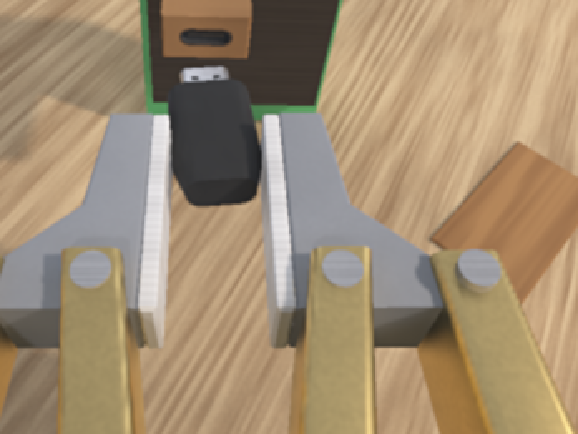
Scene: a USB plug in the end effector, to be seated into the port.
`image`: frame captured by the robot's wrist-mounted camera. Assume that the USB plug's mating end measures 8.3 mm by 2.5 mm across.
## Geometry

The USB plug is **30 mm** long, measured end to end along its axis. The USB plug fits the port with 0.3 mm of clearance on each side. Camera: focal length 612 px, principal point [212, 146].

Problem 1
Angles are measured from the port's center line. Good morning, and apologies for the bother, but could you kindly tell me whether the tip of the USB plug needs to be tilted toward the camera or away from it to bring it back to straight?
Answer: Toward
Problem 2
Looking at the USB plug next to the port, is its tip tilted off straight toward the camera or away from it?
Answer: Its tip is tilted off away from the camera.
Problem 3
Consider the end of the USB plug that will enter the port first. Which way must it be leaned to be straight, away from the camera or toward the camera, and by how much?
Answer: Toward the camera, 11°
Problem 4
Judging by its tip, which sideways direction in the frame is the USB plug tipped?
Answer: Left
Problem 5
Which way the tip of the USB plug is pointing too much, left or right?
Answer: It points too much to the left.
